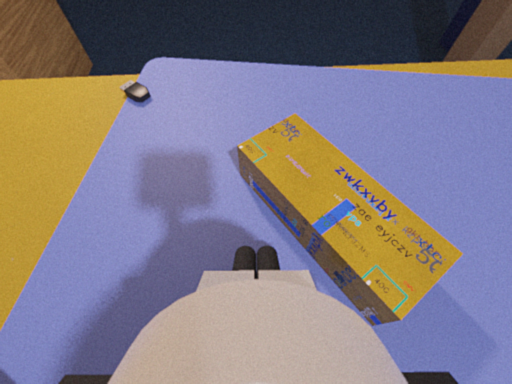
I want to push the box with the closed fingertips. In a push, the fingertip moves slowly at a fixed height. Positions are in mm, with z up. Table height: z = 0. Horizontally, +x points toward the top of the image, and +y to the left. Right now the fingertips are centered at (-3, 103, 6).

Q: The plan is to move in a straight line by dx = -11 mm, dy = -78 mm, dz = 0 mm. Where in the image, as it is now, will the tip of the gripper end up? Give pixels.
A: (383, 277)

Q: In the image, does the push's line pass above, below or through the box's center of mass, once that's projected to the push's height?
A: Below it

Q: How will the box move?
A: It slides, and turns counterclockwise by about 25° (seen from above).

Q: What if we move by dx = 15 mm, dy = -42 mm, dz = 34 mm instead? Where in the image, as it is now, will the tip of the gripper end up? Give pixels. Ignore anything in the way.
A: (332, 214)

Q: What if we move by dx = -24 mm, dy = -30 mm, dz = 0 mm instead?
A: (307, 301)
